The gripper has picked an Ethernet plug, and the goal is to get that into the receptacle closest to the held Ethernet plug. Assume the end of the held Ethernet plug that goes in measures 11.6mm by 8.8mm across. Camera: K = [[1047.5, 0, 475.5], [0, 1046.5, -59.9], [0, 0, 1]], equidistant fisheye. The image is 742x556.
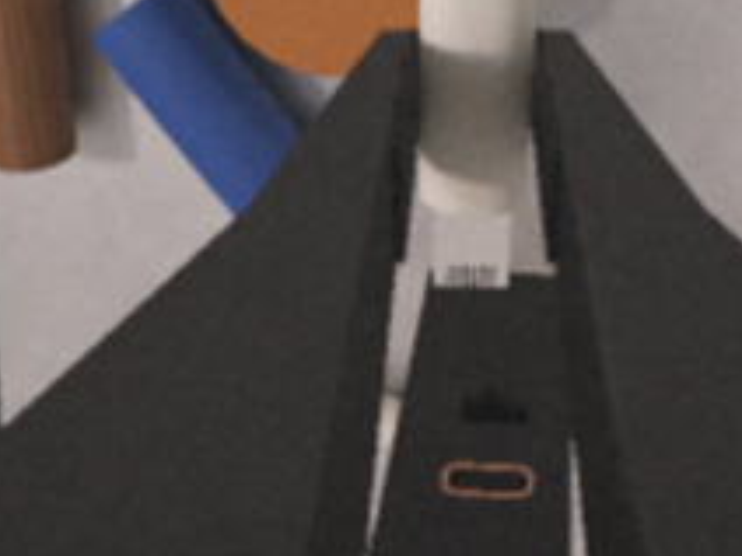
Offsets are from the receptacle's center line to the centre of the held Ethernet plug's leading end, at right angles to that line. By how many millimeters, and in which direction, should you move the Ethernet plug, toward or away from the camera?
3.0 mm away from the camera
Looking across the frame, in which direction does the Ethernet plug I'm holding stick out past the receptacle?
To the left.
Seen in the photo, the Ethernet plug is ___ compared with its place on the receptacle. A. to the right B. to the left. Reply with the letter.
B
